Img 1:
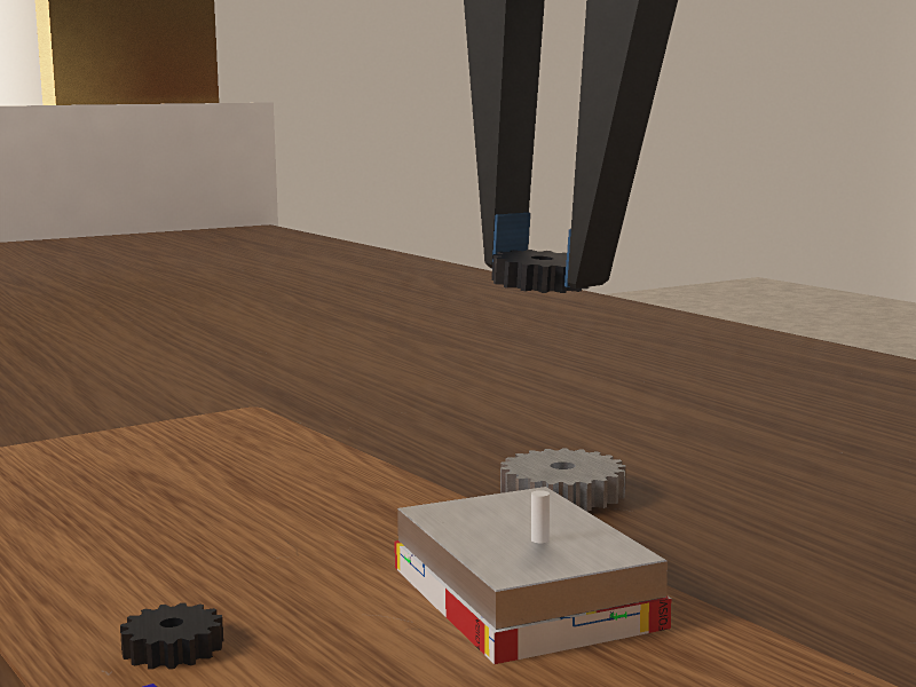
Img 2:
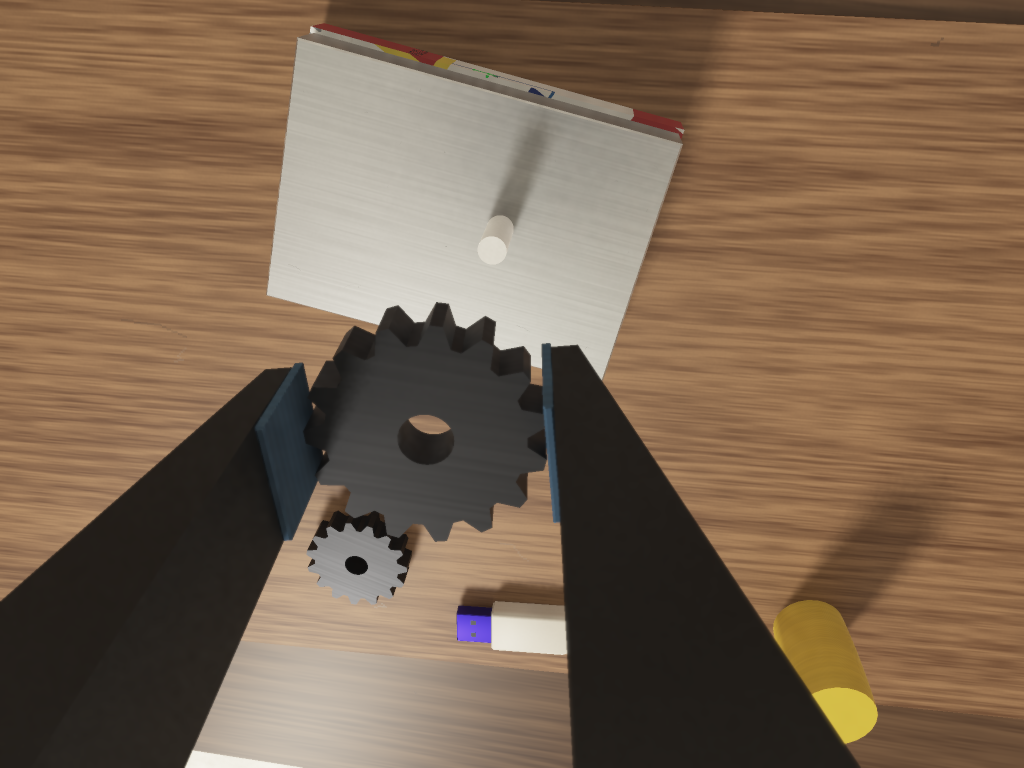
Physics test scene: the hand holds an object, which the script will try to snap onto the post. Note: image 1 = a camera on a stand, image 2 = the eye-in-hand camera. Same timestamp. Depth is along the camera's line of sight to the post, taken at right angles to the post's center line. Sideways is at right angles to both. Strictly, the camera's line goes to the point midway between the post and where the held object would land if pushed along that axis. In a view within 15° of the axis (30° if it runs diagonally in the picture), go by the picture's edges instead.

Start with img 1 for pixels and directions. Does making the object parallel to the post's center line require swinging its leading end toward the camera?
Yes

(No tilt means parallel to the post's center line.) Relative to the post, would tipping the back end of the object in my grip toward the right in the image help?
No

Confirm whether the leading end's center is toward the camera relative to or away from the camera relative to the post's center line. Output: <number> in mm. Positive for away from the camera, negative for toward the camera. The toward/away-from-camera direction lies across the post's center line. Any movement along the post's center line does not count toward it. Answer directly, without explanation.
-0.1
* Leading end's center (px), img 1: (540, 283)
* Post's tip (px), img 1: (540, 493)
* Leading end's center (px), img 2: (432, 410)
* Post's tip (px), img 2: (492, 250)
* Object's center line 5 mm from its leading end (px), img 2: (428, 427)
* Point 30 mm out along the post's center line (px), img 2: (474, 298)
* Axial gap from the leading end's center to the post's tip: 74.7 mm
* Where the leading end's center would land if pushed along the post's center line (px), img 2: (492, 251)
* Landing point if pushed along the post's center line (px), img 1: (540, 493)
